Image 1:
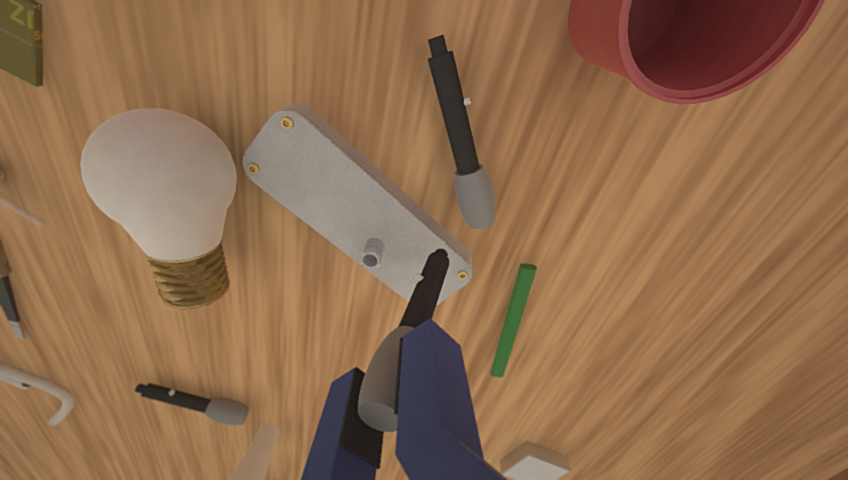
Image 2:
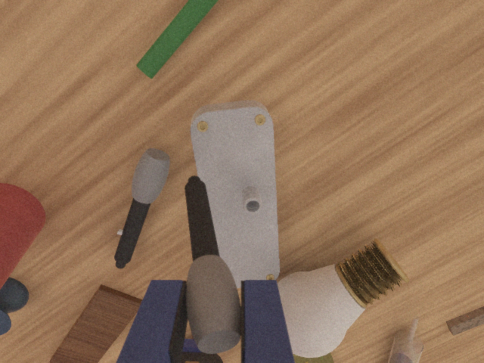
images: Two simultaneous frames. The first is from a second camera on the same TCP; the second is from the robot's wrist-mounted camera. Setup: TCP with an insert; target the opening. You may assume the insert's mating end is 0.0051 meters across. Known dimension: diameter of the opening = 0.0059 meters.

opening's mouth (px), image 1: (370, 260)
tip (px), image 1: (441, 253)
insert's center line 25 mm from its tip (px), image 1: (425, 295)
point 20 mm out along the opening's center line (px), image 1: (358, 294)
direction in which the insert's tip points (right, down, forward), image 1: [0.24, -0.50, 0.83]
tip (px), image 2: (194, 180)
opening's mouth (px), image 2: (252, 206)
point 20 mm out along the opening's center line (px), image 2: (259, 235)
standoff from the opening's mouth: 0.6 mm
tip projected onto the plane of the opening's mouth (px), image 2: (194, 179)
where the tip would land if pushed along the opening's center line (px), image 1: (441, 252)
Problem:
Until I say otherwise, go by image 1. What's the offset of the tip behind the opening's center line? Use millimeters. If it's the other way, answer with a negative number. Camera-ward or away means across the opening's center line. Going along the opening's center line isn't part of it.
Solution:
-10.1
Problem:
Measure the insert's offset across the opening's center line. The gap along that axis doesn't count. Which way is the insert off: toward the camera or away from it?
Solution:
Toward the camera, 10.1 mm.
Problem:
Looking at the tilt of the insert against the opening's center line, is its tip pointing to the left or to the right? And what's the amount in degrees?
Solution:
10° right
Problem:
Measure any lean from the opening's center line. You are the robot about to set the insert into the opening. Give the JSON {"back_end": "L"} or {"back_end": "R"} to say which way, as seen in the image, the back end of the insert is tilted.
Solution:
{"back_end": "L"}
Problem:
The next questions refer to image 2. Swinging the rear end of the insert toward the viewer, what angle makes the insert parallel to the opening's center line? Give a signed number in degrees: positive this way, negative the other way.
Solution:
7
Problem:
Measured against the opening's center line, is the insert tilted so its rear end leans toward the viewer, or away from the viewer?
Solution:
away
